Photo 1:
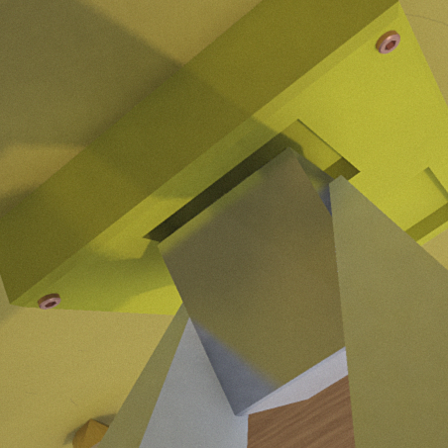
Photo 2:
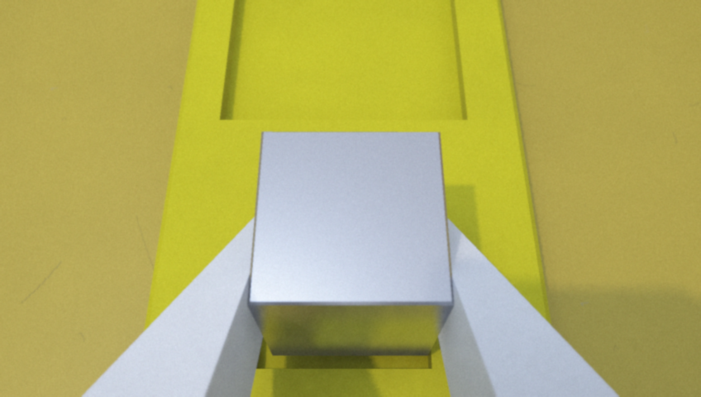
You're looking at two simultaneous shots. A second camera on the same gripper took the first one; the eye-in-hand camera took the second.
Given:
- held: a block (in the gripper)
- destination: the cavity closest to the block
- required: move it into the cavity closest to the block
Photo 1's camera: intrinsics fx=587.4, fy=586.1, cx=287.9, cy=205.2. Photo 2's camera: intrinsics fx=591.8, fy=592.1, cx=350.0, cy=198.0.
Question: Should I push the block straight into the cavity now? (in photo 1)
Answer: Yes. It's lined up and straight, so slide it straight in.
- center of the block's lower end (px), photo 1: (258, 211)
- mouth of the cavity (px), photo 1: (262, 201)
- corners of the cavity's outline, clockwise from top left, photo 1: (141, 237), (298, 118), (360, 171), (236, 260)
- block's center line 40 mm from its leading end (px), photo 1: (339, 358)
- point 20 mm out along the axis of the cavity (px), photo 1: (300, 269)
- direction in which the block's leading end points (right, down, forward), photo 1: [-0.46, -0.80, 0.38]
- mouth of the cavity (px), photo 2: (342, 282)
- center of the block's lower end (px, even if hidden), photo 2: (350, 282)
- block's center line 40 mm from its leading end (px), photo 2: (350, 214)
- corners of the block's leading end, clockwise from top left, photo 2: (283, 218), (417, 218), (424, 354), (275, 353)
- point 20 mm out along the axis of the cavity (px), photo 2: (341, 254)
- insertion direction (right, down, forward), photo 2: [0.00, 0.46, 0.89]
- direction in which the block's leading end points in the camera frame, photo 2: [0.00, 0.46, 0.89]
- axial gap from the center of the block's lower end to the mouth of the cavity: 2.0 mm
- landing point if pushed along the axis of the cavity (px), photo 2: (350, 285)
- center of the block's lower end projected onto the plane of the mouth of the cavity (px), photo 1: (254, 205)
